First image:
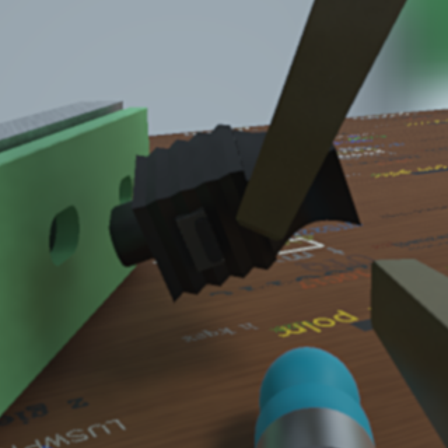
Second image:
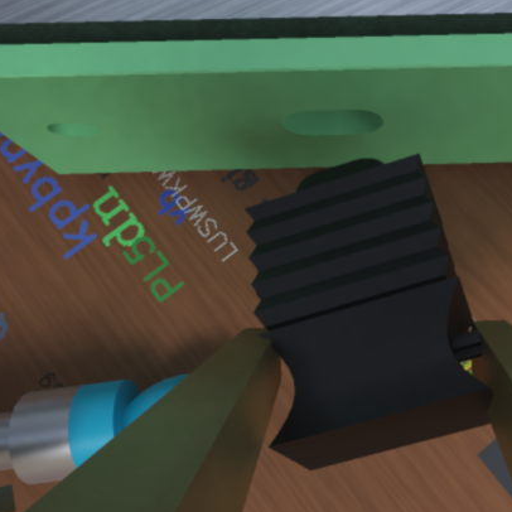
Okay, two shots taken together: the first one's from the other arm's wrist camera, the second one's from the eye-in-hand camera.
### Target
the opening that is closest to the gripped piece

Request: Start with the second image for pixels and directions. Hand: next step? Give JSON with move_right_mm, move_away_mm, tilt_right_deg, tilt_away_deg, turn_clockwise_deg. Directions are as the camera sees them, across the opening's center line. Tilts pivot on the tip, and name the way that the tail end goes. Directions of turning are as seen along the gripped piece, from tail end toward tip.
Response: {"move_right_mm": -2.1, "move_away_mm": -0.9, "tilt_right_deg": -8, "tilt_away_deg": 20, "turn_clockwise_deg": 13}
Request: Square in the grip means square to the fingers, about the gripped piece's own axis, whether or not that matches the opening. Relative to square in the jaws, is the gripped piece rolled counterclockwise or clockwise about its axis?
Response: Counterclockwise
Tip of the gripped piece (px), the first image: (118, 237)
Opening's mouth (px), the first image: (65, 234)
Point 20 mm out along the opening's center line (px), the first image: (135, 236)
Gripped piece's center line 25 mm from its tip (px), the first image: (204, 206)
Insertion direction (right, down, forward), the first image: [-0.98, 0.00, 0.20]
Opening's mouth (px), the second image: (333, 123)
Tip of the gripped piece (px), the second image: (343, 181)
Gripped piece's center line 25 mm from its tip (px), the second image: (360, 270)
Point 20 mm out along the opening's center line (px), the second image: (334, 202)
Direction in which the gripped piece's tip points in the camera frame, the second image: [-0.18, -0.83, 0.52]
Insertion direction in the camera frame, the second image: [-0.03, -0.98, 0.22]
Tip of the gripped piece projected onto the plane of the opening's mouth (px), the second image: (341, 124)
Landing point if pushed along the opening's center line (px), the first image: (67, 236)
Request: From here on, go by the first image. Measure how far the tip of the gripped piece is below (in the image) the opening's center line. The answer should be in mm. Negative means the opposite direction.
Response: +0.4
